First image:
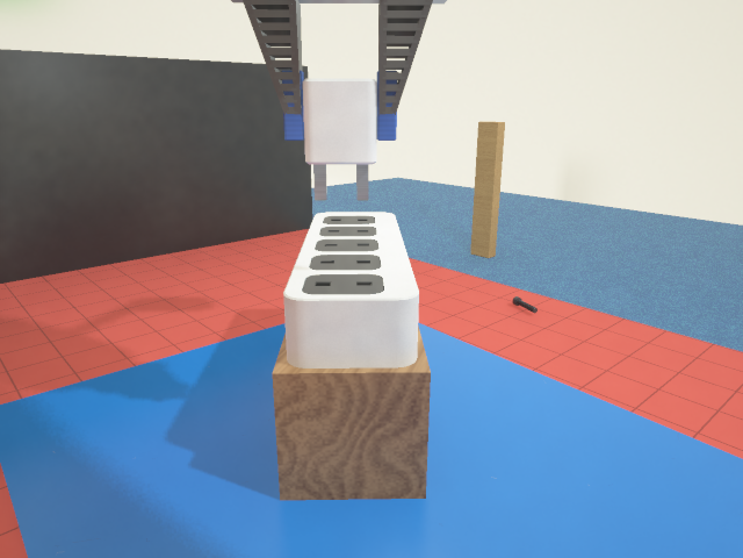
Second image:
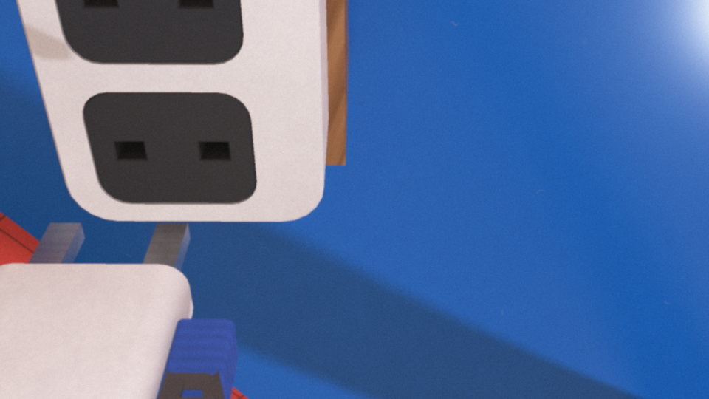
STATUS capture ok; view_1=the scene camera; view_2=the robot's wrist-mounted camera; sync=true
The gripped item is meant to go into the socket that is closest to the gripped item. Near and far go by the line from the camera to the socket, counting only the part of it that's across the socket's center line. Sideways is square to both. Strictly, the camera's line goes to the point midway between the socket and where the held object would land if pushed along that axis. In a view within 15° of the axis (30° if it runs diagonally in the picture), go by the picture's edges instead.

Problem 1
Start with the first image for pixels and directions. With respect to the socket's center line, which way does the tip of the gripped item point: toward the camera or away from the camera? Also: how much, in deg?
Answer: 0°

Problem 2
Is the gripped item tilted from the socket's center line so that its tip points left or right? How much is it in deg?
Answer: 0°

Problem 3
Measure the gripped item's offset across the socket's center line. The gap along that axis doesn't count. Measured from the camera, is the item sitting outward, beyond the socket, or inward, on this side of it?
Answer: Outward

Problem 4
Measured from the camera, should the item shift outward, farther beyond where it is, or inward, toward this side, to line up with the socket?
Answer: Inward

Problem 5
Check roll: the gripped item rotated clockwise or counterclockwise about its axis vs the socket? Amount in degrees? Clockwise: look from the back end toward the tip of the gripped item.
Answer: 0°

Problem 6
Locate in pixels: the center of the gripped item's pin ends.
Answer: [341, 199]

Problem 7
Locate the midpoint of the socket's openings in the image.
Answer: [343, 283]

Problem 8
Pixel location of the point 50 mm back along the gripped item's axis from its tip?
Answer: [340, 99]

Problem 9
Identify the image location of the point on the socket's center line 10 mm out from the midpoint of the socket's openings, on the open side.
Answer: [343, 265]

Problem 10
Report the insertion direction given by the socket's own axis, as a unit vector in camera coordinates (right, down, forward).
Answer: [0.00, 0.95, 0.31]

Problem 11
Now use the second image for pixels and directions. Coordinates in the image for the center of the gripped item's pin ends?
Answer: [121, 229]

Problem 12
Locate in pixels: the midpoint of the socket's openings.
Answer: [172, 151]

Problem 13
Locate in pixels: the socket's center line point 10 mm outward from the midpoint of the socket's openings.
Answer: [164, 172]

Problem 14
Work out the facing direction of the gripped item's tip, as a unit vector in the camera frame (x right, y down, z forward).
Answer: [0.01, -0.58, 0.81]

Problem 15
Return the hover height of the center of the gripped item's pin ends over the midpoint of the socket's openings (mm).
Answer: 43.7 mm

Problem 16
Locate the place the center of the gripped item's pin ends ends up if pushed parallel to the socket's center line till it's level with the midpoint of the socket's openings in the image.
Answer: [165, 123]

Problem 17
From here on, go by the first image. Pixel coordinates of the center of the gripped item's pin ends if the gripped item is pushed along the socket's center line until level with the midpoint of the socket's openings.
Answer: [343, 279]
